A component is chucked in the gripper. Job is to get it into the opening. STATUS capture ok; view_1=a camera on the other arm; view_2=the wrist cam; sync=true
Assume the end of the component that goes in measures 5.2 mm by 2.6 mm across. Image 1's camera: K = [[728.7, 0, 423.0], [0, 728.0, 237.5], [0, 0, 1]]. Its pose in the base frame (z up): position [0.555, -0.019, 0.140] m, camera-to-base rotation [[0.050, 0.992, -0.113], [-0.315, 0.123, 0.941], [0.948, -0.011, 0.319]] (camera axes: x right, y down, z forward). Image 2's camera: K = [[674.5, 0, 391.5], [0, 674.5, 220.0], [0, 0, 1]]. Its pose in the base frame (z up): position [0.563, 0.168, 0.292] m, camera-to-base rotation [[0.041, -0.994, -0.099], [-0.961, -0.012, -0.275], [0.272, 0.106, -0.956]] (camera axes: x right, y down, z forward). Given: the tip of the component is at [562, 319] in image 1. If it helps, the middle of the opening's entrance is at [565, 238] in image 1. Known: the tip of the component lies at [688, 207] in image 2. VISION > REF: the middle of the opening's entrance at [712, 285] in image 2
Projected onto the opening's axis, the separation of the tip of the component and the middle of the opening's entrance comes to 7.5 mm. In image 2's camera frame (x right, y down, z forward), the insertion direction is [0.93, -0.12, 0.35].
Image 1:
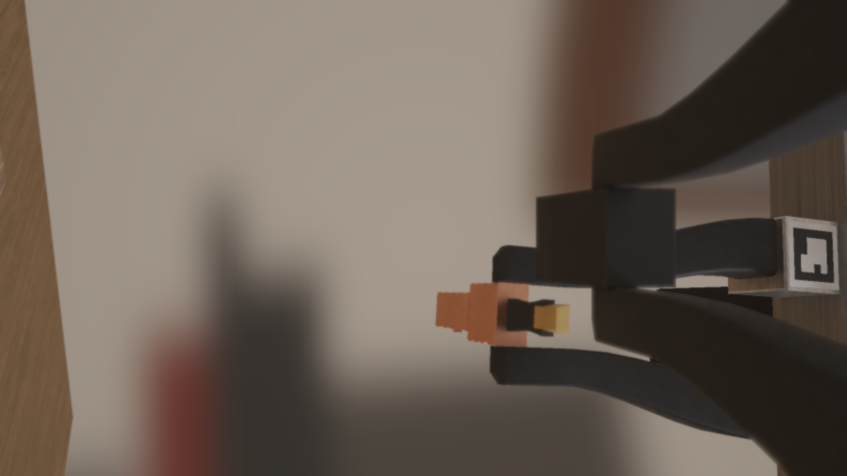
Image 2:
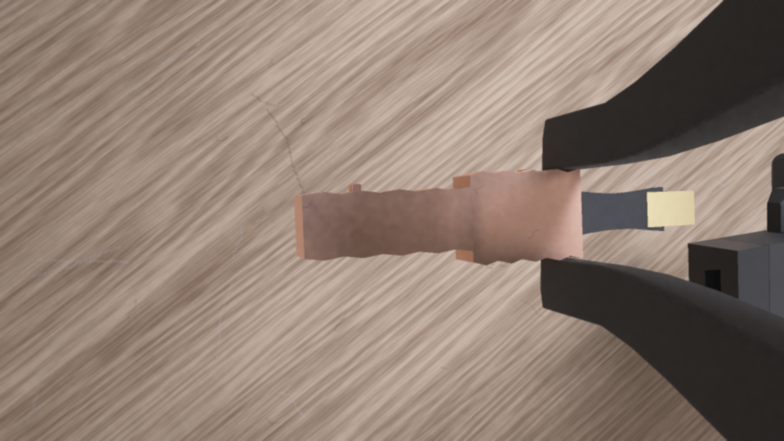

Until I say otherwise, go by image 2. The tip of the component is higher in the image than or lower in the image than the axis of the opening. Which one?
Higher
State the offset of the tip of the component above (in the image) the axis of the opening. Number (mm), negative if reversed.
13.0
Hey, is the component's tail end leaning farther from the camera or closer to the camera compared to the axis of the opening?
Farther
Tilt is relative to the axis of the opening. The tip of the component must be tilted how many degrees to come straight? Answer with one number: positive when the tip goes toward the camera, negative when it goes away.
-3°
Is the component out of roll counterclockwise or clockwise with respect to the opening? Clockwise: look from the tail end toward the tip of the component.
Counterclockwise
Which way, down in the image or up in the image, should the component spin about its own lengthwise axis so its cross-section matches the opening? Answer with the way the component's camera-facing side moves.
Down
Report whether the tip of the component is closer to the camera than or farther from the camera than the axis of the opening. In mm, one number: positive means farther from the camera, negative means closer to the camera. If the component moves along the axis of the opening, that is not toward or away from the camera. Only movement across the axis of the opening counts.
-6.4
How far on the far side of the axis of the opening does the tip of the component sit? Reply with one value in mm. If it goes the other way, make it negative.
-6.4
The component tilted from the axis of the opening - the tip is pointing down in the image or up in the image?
Down
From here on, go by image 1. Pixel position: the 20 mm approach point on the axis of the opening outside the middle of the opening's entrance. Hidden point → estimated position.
[521, 238]
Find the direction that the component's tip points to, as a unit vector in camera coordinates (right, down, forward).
[0.29, -0.07, -0.95]
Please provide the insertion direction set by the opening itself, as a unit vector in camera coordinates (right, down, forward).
[0.23, 0.00, -0.97]
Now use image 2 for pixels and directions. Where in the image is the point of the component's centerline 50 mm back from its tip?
[382, 222]
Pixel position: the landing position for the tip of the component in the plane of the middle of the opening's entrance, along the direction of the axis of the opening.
[724, 202]
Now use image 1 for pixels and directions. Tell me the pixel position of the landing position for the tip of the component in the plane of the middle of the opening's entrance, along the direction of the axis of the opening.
[581, 324]
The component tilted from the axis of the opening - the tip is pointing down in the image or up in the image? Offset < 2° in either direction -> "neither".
Up
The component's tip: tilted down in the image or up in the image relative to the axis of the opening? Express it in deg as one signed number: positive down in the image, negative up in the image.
-4
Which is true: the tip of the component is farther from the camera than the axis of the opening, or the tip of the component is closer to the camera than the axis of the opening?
Farther
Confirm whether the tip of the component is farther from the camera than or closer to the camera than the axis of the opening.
Farther
